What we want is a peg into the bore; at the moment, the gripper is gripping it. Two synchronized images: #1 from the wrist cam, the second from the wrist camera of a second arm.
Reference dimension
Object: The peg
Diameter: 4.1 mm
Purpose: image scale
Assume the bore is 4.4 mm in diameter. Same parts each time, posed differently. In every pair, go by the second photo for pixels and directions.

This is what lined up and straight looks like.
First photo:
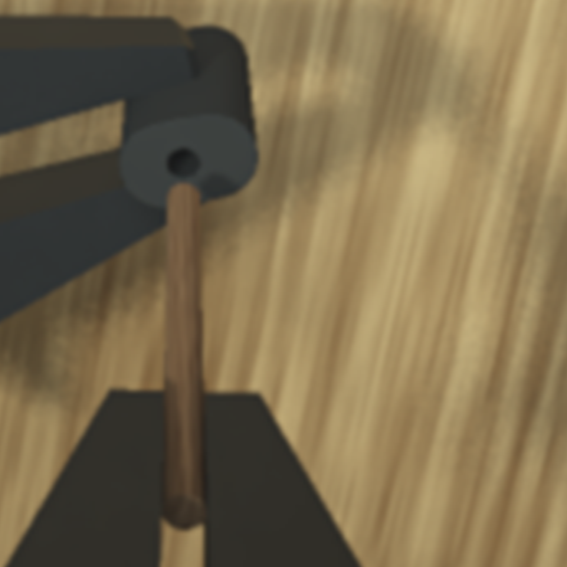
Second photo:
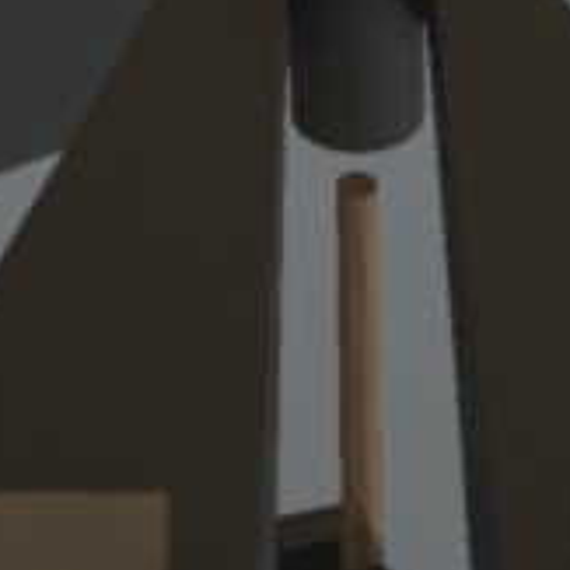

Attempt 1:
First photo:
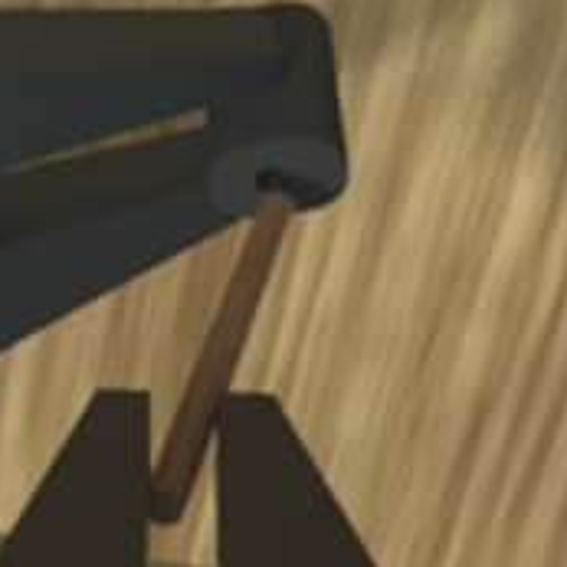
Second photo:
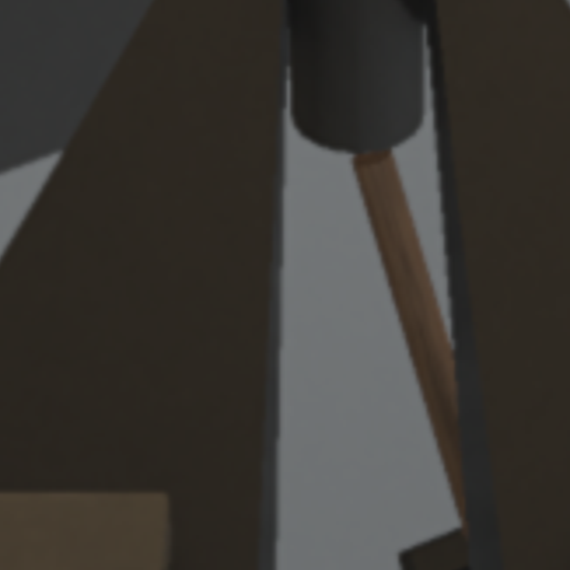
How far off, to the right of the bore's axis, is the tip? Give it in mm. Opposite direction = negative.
1

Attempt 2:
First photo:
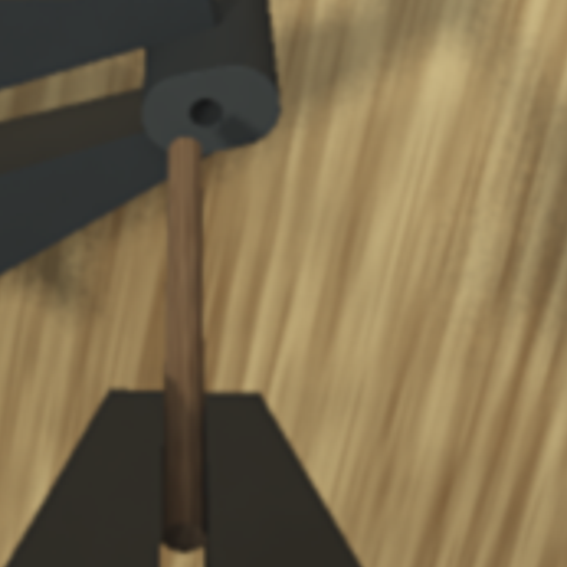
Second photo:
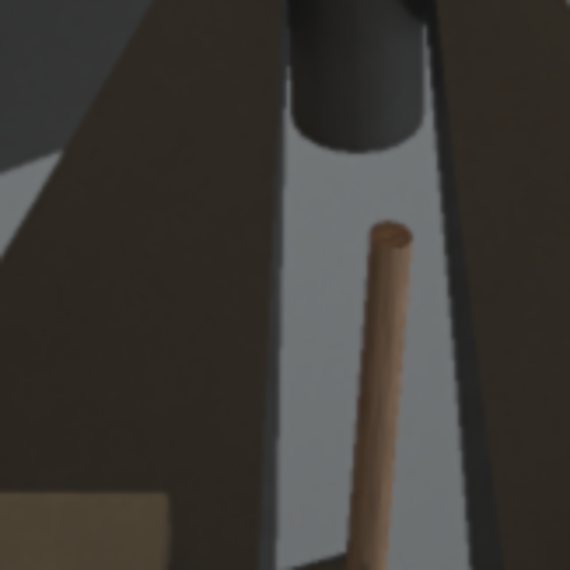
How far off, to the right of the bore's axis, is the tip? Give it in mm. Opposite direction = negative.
3

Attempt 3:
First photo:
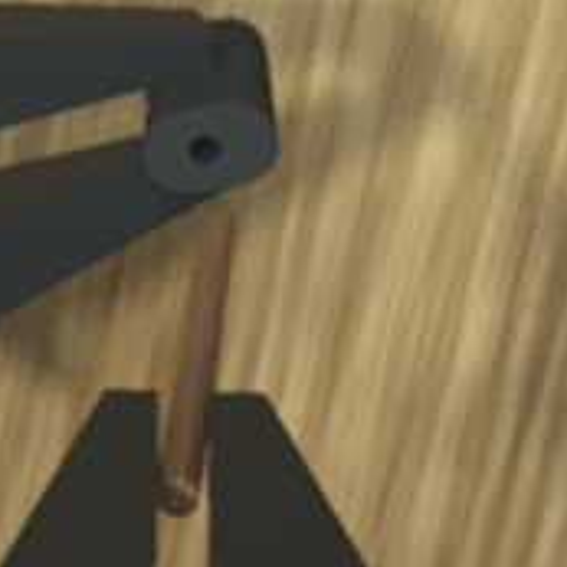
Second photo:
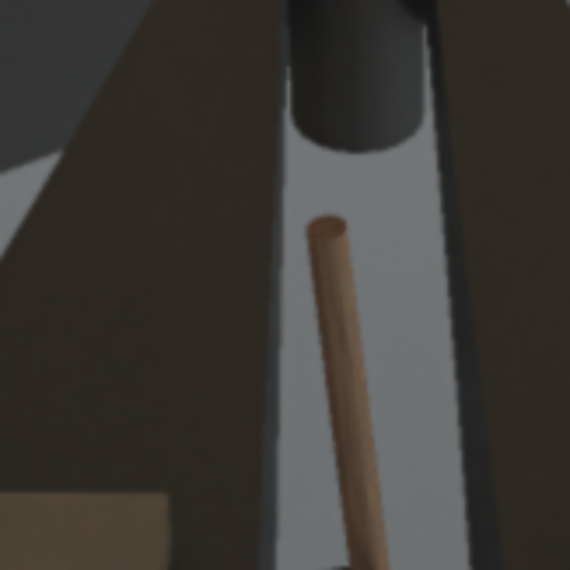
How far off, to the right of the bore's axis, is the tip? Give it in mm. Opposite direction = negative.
-3
